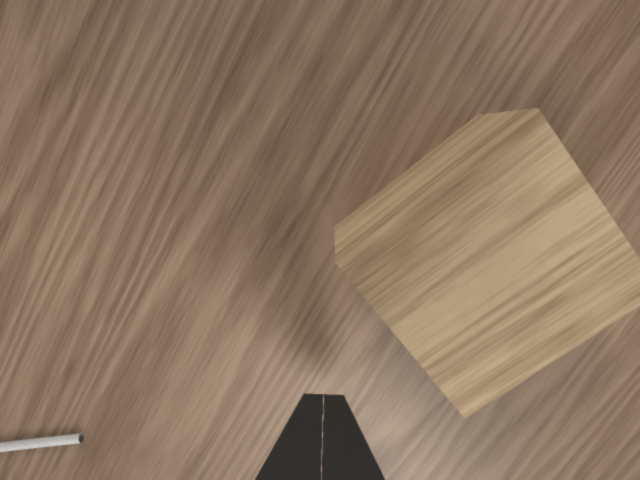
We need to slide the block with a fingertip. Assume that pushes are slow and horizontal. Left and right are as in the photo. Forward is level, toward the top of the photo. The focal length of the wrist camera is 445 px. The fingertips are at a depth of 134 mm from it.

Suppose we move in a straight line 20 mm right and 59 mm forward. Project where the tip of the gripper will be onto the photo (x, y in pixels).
[396, 222]

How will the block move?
It slides, and turns clockwise by about 40° (seen from above).

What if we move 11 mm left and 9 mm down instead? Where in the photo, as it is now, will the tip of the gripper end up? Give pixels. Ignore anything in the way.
[289, 395]

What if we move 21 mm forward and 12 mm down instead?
[323, 330]

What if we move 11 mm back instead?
[323, 444]
